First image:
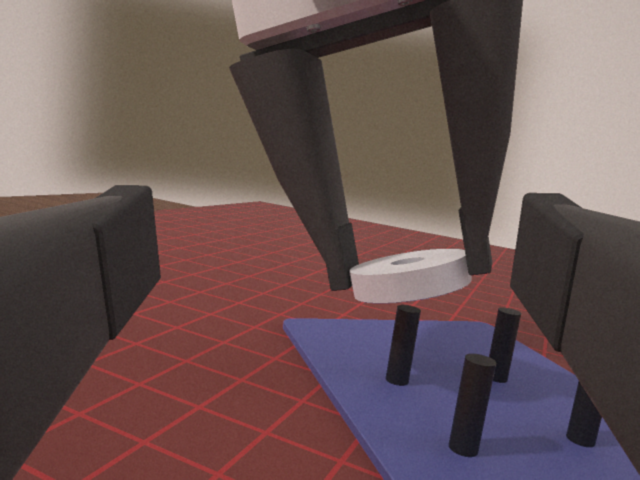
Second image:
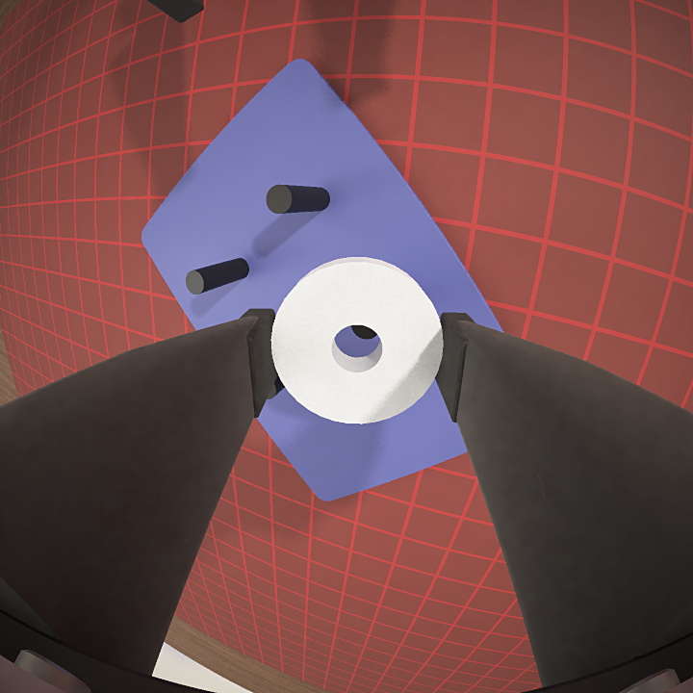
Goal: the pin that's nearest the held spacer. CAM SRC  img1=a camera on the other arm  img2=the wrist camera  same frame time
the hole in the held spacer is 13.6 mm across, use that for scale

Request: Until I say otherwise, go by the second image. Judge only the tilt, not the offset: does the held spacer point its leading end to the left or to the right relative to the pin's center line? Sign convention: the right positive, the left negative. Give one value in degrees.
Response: -18

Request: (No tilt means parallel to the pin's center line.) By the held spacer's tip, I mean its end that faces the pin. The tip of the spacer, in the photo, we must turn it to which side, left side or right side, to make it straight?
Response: right

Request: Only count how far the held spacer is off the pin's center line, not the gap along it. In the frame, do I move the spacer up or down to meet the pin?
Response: up

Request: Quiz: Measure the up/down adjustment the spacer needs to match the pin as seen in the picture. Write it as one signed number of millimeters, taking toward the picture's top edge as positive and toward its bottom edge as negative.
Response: +0.8 mm
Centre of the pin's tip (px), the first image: (409, 308)
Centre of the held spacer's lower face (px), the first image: (412, 287)
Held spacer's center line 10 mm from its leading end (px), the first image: (407, 263)
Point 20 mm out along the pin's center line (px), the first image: (417, 259)
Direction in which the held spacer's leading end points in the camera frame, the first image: [0.18, 0.98, 0.09]
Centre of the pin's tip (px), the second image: (365, 324)
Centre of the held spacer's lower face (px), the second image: (357, 335)
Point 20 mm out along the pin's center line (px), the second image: (342, 346)
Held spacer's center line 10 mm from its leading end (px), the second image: (357, 347)
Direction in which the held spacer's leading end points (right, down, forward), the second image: [0.03, -0.35, 0.94]
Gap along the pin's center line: 8.4 mm
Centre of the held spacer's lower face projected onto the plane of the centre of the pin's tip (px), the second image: (366, 327)
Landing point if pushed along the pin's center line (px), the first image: (408, 307)

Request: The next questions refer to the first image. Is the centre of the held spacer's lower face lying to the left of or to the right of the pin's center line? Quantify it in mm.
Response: Left, 0.2 mm
